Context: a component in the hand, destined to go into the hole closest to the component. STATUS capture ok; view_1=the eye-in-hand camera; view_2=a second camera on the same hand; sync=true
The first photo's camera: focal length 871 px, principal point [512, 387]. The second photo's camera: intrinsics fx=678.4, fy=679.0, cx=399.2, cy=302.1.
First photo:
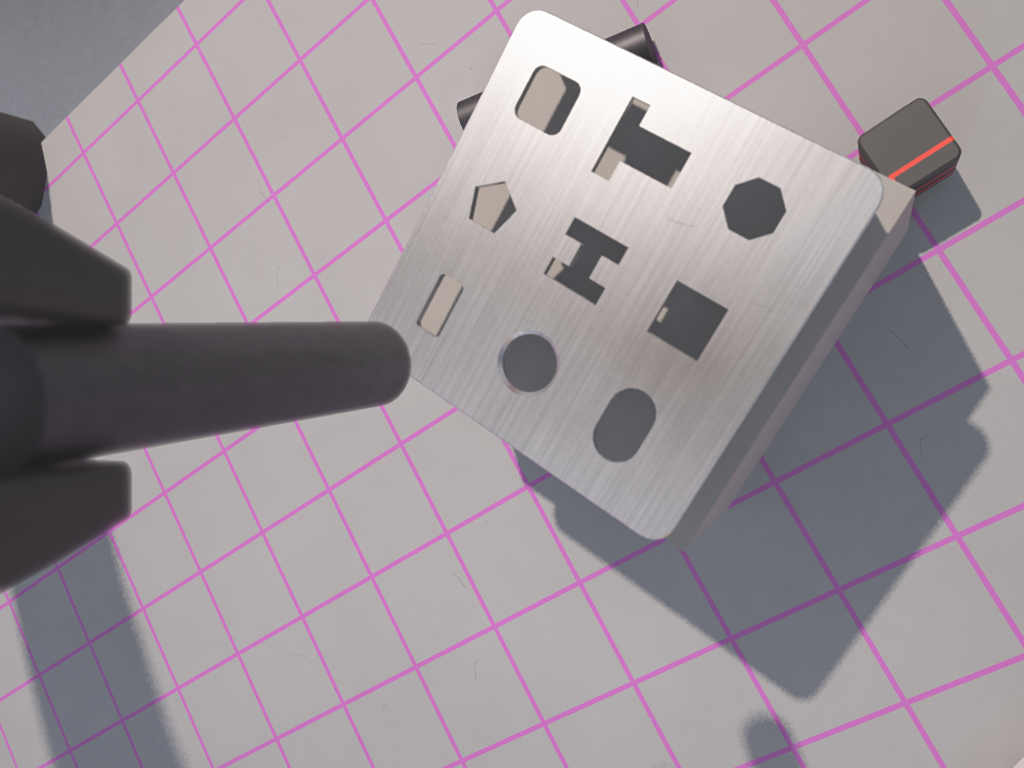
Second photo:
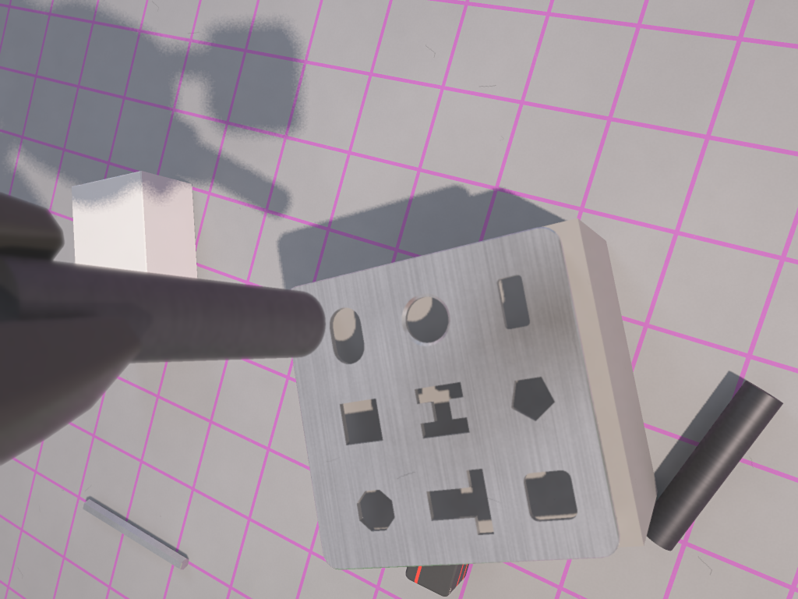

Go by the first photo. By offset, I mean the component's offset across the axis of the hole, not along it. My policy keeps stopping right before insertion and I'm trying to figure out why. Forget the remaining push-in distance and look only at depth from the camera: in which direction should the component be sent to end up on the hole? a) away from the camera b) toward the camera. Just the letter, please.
a
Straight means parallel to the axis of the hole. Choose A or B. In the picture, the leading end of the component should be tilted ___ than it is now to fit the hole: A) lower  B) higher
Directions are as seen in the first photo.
A
